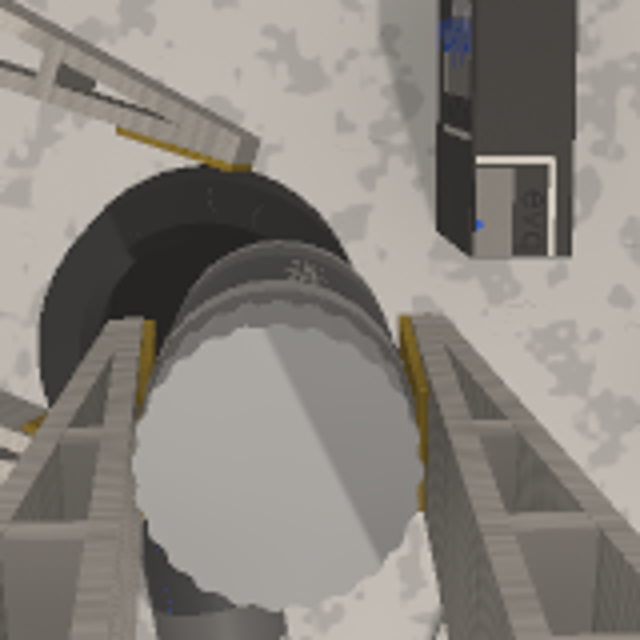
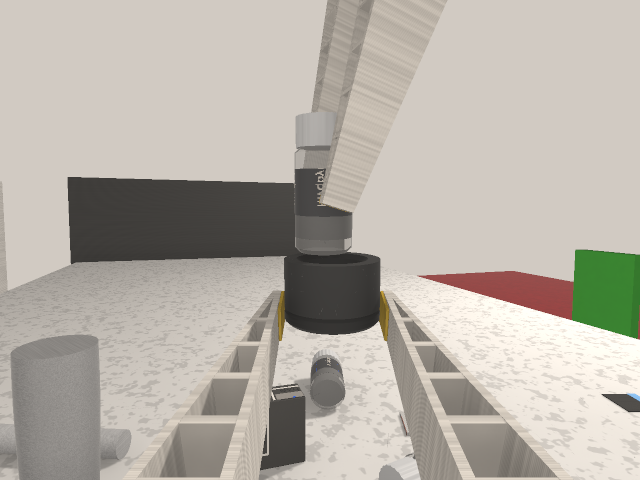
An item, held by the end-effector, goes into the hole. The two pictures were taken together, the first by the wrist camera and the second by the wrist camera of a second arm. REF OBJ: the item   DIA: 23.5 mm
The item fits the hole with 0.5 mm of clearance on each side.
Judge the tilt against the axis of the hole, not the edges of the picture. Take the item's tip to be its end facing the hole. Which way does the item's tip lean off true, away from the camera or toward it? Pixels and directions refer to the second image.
Away
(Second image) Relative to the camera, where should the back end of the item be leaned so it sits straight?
Away from the camera
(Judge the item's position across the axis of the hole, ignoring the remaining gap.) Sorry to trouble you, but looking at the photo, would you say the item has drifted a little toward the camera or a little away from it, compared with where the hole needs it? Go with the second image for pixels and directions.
away
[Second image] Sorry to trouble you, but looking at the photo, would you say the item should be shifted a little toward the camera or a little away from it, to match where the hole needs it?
toward
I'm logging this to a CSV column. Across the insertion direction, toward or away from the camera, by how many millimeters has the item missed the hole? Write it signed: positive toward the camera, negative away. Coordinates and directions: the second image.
-8
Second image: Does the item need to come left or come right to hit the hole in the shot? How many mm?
Right, 3 mm
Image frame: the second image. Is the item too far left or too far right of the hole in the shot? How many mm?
Left, 3 mm
